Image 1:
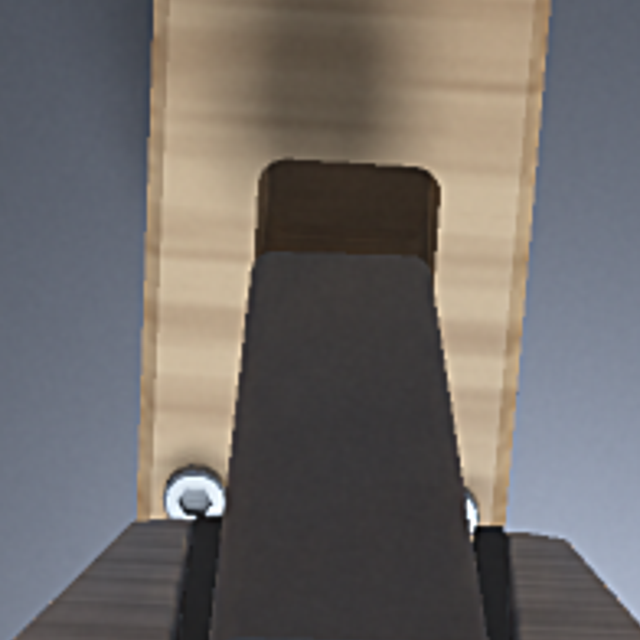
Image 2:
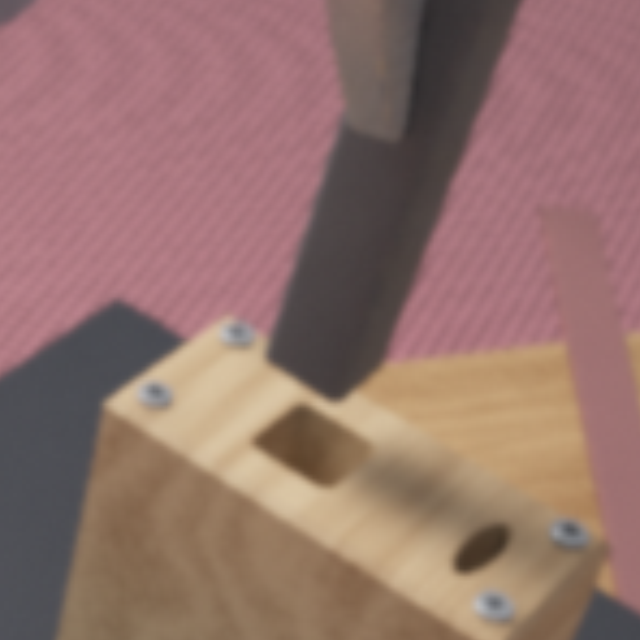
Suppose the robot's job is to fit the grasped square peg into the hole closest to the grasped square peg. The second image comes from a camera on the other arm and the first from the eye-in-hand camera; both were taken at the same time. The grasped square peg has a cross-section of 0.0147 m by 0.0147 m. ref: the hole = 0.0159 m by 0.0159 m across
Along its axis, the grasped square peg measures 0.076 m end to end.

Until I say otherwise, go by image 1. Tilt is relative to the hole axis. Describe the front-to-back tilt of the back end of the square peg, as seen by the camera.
Leaning toward the camera

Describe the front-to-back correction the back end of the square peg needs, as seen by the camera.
Leaning away from the camera

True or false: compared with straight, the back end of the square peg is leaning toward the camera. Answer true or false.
true

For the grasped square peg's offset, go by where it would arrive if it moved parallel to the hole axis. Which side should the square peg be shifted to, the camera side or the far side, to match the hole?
The camera side, 2.6 mm.

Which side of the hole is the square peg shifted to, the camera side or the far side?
The far side, 2.6 mm.
